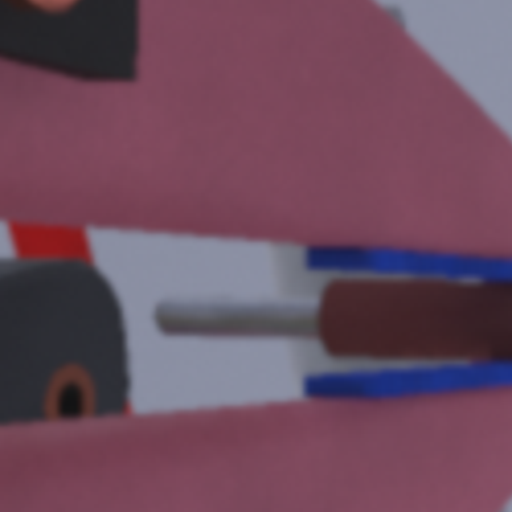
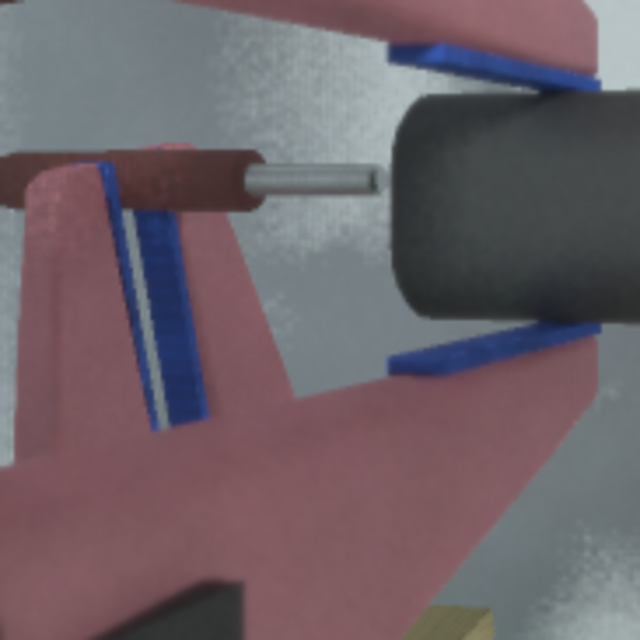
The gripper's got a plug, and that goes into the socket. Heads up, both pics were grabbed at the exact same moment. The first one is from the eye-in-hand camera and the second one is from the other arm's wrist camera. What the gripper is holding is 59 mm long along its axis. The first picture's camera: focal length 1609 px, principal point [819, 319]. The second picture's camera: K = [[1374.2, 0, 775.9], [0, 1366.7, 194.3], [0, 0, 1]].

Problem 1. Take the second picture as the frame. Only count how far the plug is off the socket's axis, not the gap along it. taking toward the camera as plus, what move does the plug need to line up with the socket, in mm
+8.6 mm

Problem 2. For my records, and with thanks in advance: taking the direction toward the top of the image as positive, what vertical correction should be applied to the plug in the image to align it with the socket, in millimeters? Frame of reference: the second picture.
-1.8 mm

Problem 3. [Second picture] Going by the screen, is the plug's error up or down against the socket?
The error is up on the screen.
